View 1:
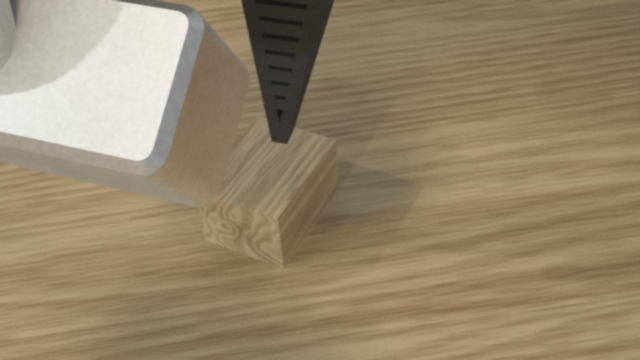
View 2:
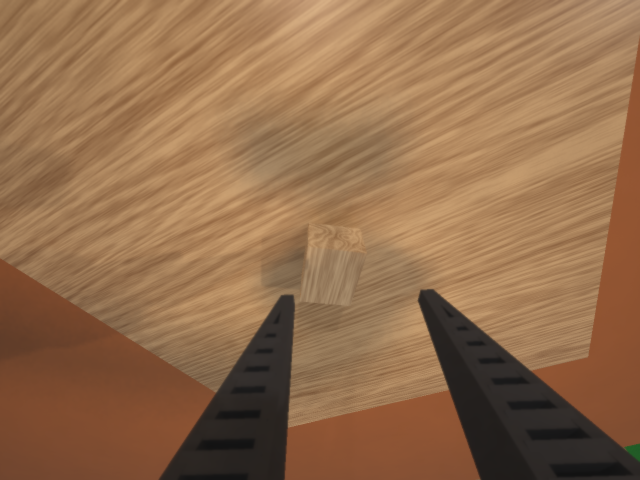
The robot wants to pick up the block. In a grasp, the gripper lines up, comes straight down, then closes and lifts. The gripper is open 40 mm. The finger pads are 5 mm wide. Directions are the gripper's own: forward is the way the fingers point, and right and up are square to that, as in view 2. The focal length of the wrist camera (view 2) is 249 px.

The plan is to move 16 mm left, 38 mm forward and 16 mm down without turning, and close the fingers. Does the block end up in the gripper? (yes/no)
no
